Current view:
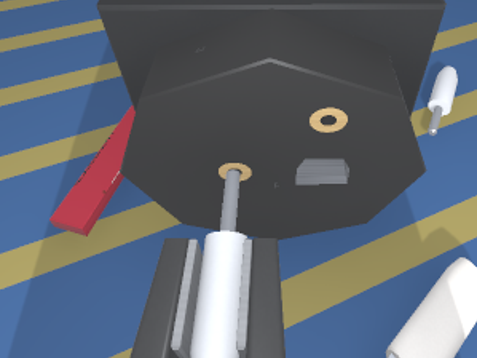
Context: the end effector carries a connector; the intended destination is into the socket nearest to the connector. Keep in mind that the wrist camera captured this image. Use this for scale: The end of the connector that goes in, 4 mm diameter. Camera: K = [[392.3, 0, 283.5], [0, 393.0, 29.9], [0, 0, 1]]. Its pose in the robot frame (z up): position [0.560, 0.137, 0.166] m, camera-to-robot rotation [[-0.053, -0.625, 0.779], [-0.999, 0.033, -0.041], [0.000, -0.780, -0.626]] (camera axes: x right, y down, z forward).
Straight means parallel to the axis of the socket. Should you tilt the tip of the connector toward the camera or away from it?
away

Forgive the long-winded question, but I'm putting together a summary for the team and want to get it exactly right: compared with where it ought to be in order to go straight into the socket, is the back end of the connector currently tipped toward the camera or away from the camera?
Away

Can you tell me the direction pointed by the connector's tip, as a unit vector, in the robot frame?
[0.99, -0.05, 0.10]

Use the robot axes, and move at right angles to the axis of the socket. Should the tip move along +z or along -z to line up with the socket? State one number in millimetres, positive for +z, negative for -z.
-3.9

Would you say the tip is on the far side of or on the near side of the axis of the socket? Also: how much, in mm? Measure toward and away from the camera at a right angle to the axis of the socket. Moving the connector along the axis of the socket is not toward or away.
near side, 3.8 mm

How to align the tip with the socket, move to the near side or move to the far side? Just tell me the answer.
far side

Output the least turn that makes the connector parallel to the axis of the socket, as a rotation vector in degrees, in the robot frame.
[0, 6, 0]

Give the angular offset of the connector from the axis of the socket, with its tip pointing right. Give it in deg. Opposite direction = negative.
0

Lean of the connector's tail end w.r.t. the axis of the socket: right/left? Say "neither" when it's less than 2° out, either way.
neither
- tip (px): (233, 171)
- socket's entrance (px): (234, 172)
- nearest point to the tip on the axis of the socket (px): (234, 178)
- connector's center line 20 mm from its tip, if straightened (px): (225, 244)
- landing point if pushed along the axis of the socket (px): (234, 164)
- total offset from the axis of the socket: 3.9 mm
